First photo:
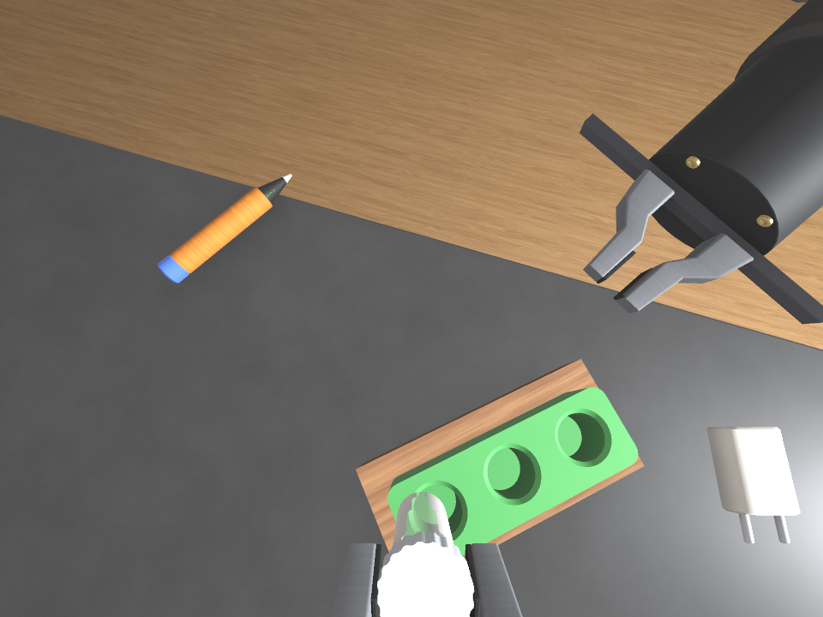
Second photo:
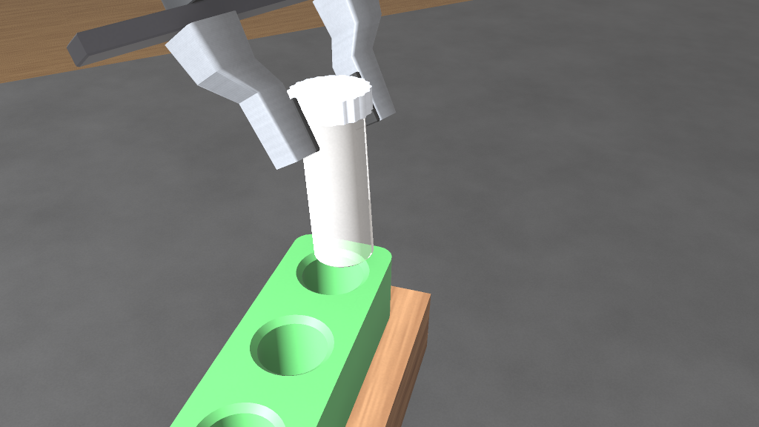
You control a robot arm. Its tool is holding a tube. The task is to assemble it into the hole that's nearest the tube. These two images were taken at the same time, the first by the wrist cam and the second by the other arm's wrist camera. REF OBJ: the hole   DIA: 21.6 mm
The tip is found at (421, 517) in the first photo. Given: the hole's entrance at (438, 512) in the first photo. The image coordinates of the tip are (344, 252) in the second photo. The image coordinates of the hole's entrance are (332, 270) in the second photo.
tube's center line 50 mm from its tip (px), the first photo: (424, 575)
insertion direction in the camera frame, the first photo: [0.00, 0.27, 0.96]
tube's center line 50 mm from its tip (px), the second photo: (332, 120)
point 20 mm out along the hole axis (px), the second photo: (331, 223)
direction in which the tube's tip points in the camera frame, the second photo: [0.05, 0.86, 0.50]
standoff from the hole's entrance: 3 mm
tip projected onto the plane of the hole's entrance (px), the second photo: (344, 259)
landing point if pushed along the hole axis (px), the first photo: (421, 515)
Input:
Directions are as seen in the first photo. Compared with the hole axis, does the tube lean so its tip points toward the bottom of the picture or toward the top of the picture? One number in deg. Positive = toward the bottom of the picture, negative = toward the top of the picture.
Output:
-5.6
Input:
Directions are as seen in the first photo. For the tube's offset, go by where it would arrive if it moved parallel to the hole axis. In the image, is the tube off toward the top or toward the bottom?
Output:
Bottom
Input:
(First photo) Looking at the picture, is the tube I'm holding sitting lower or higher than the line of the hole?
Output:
lower
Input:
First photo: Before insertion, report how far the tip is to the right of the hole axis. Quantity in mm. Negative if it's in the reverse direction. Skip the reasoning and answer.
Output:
-7
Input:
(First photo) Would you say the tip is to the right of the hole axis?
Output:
no
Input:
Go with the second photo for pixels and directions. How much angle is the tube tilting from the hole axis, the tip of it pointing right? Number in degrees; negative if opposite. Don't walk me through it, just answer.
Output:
+3.4
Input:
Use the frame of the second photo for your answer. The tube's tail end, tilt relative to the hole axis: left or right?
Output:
left
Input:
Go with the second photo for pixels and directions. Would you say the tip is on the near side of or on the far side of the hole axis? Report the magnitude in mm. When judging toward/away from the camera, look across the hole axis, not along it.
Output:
far side, 6 mm
